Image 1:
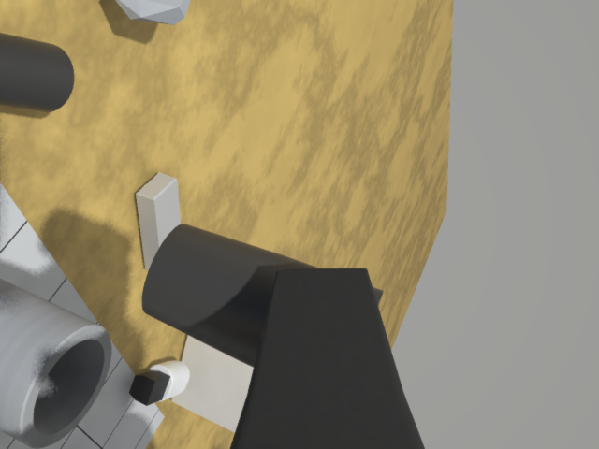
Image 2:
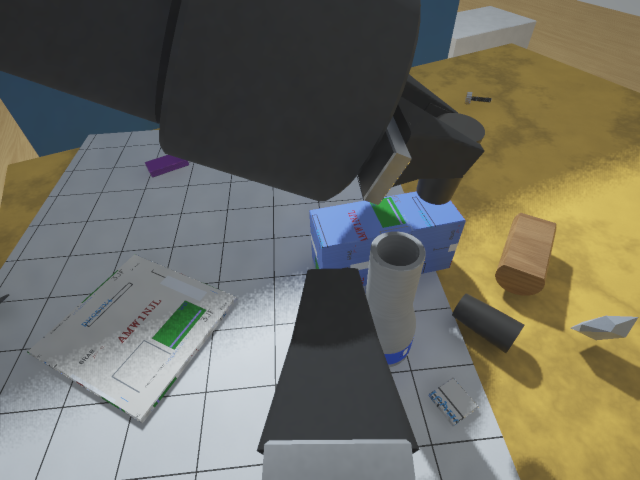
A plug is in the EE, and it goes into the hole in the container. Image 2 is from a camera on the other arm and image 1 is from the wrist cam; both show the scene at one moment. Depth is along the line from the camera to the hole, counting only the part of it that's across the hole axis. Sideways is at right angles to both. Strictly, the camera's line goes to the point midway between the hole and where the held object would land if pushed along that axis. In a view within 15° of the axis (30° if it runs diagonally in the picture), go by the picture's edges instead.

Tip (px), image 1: (167, 269)
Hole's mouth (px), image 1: (71, 386)
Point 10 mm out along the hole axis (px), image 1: (111, 407)
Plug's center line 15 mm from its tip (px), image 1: (242, 299)
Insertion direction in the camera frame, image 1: [-0.90, -0.34, 0.28]
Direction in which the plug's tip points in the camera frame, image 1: [-0.92, -0.35, 0.17]
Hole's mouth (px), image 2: (397, 249)
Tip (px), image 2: (434, 192)
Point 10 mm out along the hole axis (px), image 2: (400, 235)
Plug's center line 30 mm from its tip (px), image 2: (453, 142)
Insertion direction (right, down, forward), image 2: [0.03, 0.70, 0.72]
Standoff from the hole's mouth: 14.8 mm
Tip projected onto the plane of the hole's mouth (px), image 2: (428, 214)
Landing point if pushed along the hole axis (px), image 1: (100, 240)

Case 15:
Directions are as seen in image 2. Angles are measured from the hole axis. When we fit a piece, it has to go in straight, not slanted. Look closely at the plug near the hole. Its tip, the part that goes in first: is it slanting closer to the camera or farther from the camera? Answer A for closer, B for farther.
B

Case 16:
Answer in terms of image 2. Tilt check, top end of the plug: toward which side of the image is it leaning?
Right

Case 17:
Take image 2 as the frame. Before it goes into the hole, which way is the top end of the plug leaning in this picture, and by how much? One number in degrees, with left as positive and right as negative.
-6°

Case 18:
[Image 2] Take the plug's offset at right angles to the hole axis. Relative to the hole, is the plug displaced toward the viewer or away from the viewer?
Away from the viewer

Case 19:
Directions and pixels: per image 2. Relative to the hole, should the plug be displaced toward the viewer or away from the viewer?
Toward the viewer

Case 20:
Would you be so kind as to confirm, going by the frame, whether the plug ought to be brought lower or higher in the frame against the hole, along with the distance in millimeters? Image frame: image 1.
Lower, 27.0 mm
